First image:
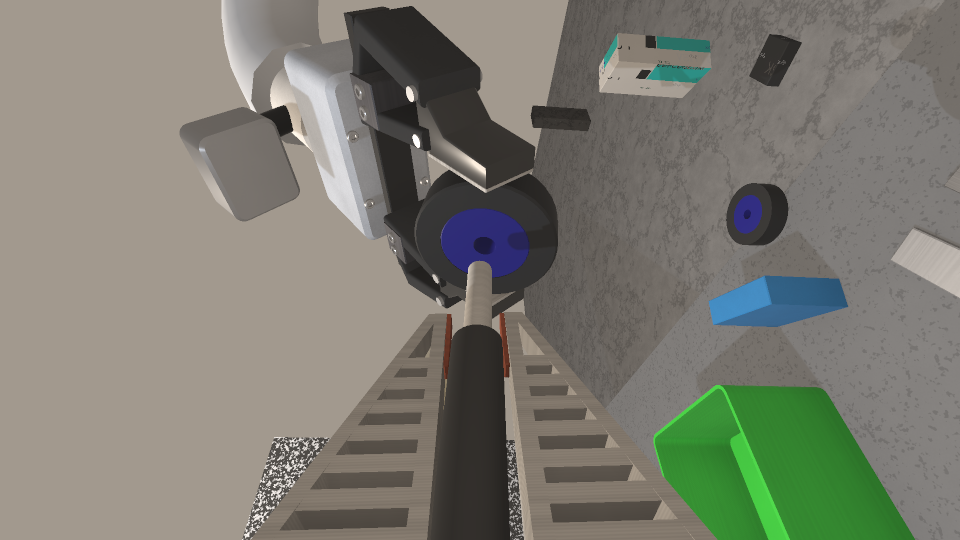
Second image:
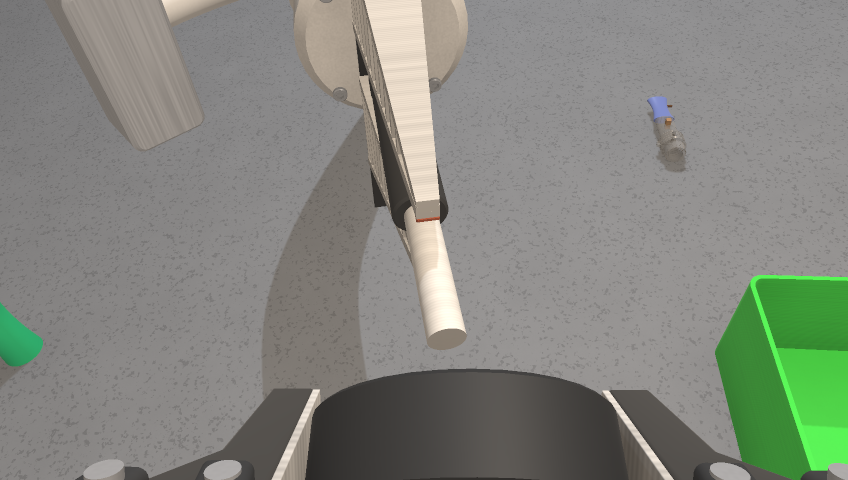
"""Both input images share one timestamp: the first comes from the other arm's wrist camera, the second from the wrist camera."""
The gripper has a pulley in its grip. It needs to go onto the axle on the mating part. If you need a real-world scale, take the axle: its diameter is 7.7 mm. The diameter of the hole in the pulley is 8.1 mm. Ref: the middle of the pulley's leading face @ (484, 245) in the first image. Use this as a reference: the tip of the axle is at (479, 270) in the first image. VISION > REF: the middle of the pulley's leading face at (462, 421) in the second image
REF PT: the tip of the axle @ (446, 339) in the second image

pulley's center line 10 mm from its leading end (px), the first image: (487, 228)
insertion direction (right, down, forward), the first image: [-0.02, 0.56, -0.83]
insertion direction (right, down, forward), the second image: [-0.16, -0.75, 0.64]
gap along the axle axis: 15.6 mm
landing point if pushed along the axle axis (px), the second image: (445, 343)
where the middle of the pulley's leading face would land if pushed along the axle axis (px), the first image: (483, 270)

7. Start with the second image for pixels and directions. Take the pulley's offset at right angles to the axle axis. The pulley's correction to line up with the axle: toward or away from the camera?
Toward

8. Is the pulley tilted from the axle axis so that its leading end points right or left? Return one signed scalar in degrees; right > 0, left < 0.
10

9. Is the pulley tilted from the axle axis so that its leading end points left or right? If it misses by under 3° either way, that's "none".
right

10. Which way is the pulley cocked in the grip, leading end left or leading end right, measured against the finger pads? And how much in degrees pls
0°

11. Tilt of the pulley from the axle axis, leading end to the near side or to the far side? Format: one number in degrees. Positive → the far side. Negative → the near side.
-6
